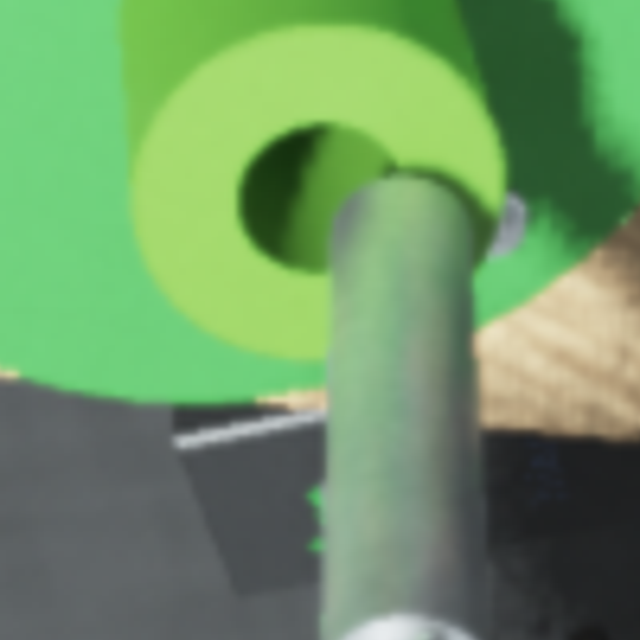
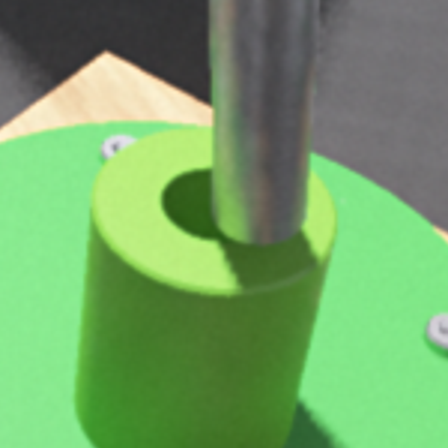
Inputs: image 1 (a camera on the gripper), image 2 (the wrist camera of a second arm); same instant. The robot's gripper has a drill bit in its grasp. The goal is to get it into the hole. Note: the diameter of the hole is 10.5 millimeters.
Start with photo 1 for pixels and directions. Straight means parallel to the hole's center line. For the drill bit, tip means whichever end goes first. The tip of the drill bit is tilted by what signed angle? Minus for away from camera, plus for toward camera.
+4°
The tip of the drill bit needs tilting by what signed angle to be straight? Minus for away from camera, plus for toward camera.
-4°
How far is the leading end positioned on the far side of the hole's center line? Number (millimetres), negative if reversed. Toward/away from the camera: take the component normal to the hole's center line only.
2.3
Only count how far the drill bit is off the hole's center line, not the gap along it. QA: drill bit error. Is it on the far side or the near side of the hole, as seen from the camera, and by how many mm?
Far side, 2.3 mm
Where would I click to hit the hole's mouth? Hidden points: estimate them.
(320, 198)
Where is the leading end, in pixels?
(401, 229)
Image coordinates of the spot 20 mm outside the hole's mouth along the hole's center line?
(351, 363)
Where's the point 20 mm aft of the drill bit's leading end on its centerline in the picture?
(403, 425)
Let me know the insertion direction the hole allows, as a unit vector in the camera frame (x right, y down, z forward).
[-0.13, -0.35, 0.93]
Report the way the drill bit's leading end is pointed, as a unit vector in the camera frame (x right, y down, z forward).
[-0.03, -0.43, 0.90]
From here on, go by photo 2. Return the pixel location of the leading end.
(259, 217)
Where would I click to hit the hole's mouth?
(215, 204)
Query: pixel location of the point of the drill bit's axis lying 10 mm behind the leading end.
(261, 132)
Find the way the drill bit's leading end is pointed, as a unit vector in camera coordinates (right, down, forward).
[0.01, 0.64, 0.77]
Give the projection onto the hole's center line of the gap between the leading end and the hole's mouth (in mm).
1.8
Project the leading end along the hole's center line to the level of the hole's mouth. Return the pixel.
(257, 232)
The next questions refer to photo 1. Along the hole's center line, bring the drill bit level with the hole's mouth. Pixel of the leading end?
(398, 216)
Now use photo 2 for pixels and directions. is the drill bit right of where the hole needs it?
yes
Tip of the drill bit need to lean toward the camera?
Yes
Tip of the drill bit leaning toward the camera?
No
